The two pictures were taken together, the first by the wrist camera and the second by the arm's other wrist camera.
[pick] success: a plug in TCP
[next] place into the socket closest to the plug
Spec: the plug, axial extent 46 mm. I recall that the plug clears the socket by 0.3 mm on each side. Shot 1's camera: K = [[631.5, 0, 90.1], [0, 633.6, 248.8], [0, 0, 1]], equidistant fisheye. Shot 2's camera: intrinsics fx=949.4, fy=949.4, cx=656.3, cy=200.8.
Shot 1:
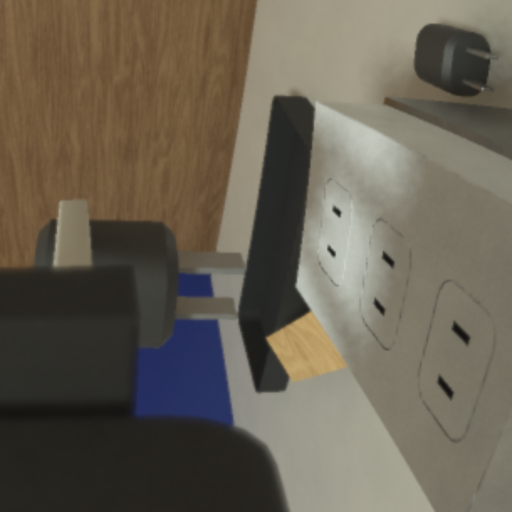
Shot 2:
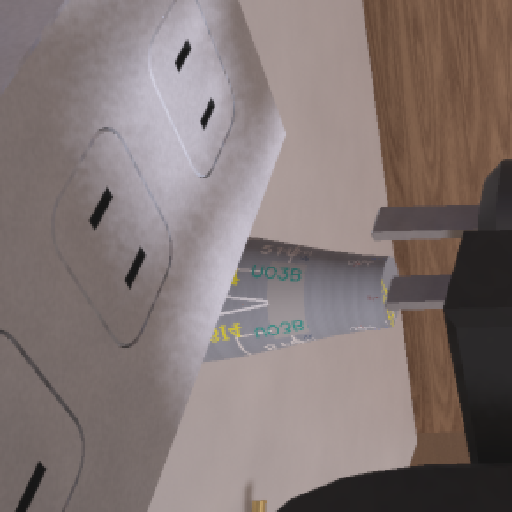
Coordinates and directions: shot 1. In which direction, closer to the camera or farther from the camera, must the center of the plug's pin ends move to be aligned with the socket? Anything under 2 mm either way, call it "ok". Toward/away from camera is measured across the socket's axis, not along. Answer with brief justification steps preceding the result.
Shot 1: leading end at (239, 286), socket at (383, 283)
Shot 2: leading end at (381, 259), socket at (118, 239)
Let g be the gap along the axis, d the offset away from shot 1's camera, and s the offset downward in shot 1
s ≈ 0.1 mm
In shot 1 it looks 32.7 mm out along the axis: 0.9 g + 0.44 d = 32.7
In shot 2 it looks 3.9 mm across the axis (down is positive): -0.95 d - 0.32 s = 3.9
Solving: g = 38.4 mm, d = -4.1 mm
So: Farther
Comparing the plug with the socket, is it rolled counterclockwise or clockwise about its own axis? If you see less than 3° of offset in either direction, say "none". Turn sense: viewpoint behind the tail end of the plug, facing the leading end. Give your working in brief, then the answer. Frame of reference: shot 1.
Across its leading end, its midline runs from (235, 311) to (244, 260)
Matched to the socket, that would run from (236, 314) to (243, 257)
So it's rolled about 11° clockwise
So: Clockwise
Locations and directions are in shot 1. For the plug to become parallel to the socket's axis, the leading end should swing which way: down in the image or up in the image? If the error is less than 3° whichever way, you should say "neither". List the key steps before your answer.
Leading end at (239, 286)
20 mm back along its center line: (152, 284)
If it were straight, that would be at (152, 287)
The difference has a component of 2.7 px up in the image
At about 4.48 px/mm, that's 2.7 / 4.48 = 0.6 mm
Its tail end leans asin(0.6 / 20) = 2° that way, so its leading end points down in the image
So: neither
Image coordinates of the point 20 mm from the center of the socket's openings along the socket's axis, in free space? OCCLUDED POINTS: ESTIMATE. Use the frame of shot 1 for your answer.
(310, 285)
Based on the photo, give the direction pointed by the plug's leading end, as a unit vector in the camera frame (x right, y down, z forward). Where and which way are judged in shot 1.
[1.00, 0.03, -0.02]
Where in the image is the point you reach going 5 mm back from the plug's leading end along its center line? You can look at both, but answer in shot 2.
(416, 258)
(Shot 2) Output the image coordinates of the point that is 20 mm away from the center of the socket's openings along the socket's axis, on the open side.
(256, 235)
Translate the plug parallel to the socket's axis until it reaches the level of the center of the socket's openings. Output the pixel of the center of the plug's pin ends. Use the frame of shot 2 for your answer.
(113, 266)
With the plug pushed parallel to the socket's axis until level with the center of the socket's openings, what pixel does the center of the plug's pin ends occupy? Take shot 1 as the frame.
(391, 283)
